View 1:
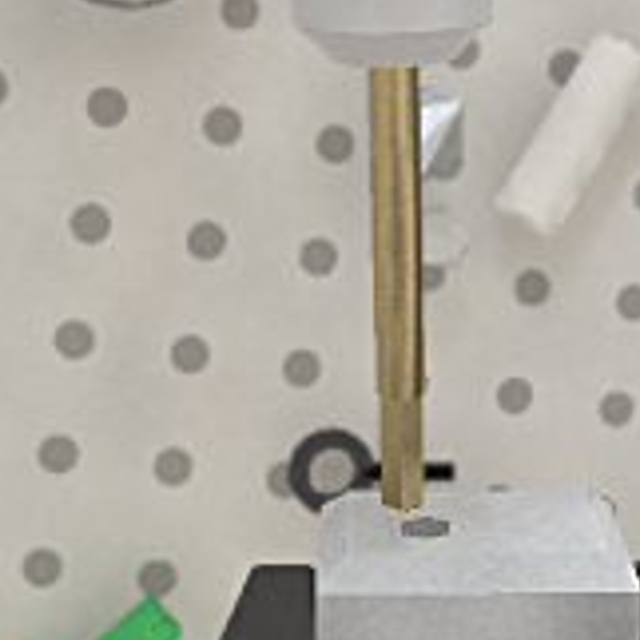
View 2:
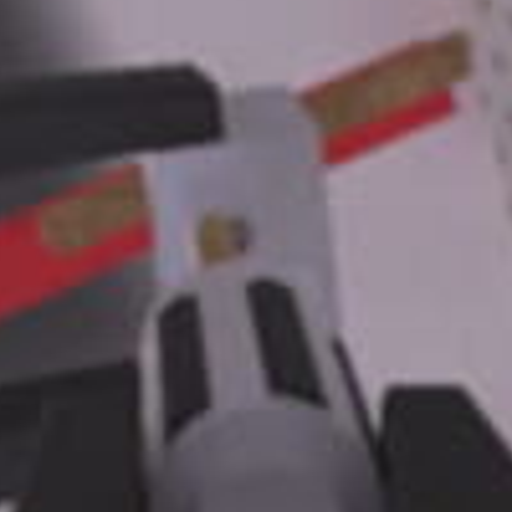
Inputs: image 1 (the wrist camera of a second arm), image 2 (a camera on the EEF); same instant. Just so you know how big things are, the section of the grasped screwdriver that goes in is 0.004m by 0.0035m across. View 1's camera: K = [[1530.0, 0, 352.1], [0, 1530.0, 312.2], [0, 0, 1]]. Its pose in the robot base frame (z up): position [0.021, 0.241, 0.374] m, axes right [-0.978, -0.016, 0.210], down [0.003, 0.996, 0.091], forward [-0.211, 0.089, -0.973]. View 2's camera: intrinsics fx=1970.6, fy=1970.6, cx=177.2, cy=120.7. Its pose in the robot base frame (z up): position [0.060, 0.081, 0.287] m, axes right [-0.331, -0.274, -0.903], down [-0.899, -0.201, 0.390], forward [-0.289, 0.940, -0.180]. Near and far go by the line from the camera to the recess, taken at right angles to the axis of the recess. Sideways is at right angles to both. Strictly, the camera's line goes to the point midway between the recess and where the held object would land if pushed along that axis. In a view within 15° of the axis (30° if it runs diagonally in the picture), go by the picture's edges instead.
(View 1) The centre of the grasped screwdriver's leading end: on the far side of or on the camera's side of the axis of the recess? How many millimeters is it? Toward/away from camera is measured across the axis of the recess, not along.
Camera's side, 2.4 mm
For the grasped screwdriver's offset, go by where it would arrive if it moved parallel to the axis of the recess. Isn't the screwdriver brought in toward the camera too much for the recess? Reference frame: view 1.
Yes
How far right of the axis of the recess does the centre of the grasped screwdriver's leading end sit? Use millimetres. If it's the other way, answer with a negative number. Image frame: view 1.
-1.9
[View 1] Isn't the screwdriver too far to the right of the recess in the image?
No
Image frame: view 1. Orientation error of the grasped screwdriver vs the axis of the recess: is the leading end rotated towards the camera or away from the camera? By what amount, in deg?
Away, 2.7 degrees
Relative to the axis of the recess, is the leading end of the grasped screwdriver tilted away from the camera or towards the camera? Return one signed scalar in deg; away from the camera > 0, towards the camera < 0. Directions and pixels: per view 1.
2.7
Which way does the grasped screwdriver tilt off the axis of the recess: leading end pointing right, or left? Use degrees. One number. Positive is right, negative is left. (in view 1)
0.9
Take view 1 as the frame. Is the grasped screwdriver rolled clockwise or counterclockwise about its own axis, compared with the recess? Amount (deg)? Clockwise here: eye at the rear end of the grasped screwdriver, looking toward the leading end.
Unclear from this view: somewhere between 15.0 degrees clockwise and 17.0 degrees counterclockwise. I'd look again from closer, or from another side.
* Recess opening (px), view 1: (426,527)
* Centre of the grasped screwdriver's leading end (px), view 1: (403,502)
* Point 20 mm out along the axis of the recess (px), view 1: (426,304)
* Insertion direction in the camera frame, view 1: [0.01, 0.96, 0.28]
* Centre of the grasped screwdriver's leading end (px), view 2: (212,229)
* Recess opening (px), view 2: (234,236)
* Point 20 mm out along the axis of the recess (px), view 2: (256,292)
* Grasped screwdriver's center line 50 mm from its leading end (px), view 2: (243,390)
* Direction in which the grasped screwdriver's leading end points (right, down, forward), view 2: [-0.03, -0.20, 0.98]
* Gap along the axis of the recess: 3.4 mm
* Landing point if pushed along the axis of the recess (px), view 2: (209,221)
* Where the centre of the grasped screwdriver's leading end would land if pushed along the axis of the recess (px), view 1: (403,539)
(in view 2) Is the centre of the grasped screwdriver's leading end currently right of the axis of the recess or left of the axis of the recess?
Left
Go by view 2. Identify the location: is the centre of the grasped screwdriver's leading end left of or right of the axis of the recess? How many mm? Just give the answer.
Left, 1.8 mm
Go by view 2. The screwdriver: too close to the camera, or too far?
Too close
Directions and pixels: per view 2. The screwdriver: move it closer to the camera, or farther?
Farther
